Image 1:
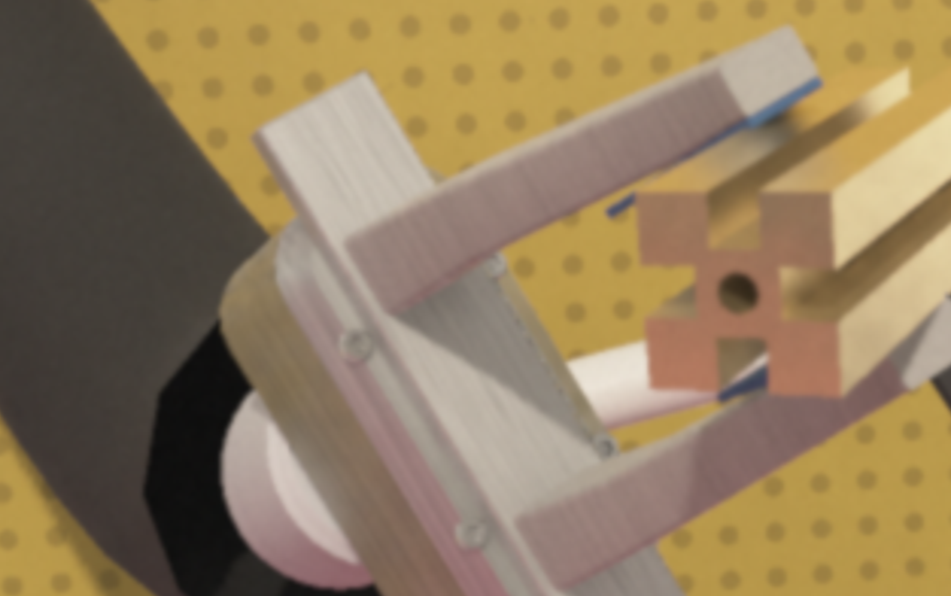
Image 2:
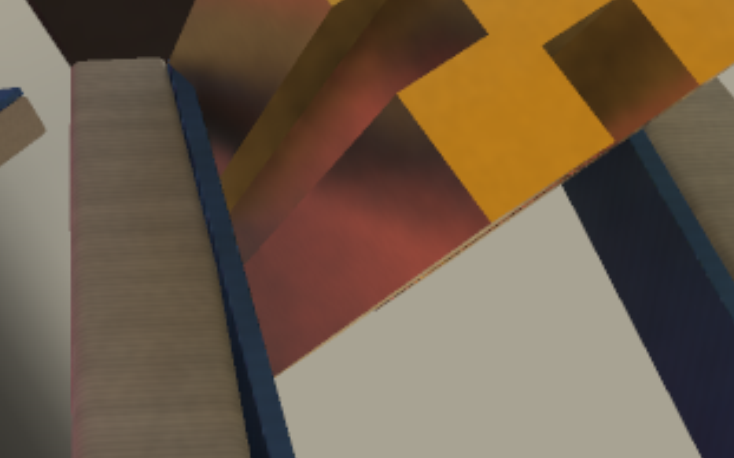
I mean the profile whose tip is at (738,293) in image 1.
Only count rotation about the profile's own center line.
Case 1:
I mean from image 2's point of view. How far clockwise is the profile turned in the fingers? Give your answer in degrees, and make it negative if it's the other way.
-29.3

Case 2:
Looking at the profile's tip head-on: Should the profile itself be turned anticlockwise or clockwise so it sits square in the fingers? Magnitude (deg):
29.3° anticlockwise

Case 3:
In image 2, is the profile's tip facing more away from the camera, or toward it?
away

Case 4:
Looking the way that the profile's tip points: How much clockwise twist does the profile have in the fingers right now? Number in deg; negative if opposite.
-29.3

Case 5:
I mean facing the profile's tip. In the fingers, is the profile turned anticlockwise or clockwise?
clockwise
